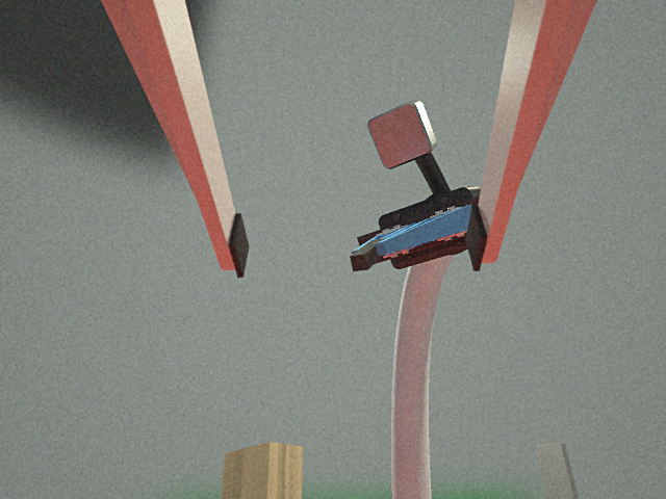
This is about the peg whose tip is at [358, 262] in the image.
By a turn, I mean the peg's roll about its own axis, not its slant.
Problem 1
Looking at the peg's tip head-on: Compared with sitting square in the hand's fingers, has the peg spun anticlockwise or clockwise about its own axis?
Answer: Clockwise
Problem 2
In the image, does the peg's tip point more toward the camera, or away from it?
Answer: Toward
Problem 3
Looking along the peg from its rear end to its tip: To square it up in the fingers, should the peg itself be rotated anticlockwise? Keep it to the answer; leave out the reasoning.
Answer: No
